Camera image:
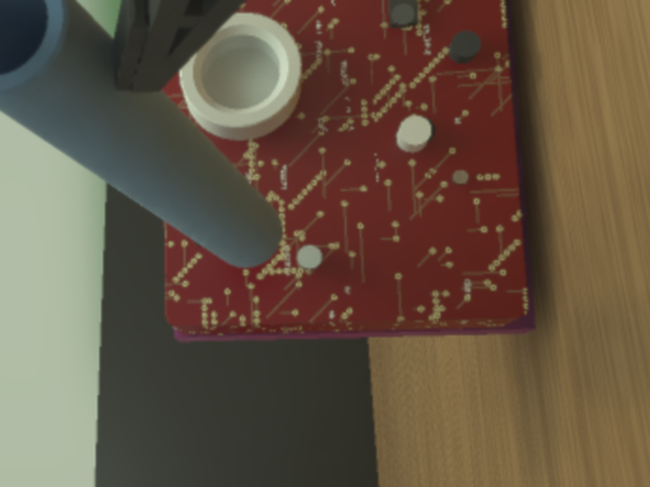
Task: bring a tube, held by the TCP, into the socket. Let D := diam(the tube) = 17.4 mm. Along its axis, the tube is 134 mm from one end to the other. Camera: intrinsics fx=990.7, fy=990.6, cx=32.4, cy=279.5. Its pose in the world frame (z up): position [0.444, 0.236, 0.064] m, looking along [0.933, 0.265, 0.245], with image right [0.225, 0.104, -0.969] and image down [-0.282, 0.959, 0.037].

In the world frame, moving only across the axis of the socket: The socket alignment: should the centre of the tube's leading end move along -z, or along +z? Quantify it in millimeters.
0.5 mm +z
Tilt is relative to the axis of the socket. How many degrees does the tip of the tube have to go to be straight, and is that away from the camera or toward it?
2°, away from the camera
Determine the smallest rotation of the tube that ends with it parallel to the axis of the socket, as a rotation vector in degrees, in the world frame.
[4, -9, 0]
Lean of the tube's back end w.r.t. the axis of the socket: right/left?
left
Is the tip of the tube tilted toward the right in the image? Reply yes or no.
yes
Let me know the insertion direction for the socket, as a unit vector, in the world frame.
[0.91, 0.42, 0.00]
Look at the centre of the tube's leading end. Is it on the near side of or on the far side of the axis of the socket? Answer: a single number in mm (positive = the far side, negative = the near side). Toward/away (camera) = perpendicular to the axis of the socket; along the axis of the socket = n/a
-43.7
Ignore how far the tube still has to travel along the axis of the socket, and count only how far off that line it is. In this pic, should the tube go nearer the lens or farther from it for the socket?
Farther
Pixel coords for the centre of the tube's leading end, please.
[246, 232]
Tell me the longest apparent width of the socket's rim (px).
81
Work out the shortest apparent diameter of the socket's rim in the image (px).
73
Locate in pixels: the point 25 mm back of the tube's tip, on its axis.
[221, 210]
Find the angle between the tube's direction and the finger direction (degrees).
25
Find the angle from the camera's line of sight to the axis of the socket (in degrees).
21
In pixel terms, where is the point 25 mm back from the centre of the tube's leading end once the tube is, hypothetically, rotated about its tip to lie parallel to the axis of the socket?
[242, 210]
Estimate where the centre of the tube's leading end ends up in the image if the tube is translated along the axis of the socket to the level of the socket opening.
[247, 237]
